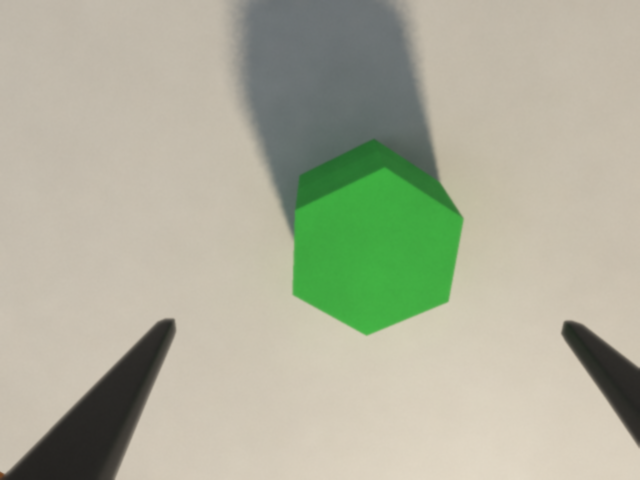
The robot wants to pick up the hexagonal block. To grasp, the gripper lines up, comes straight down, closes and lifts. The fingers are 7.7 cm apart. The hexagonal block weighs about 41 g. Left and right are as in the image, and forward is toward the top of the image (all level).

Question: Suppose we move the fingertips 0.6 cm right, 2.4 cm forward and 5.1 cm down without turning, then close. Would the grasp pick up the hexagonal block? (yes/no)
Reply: no
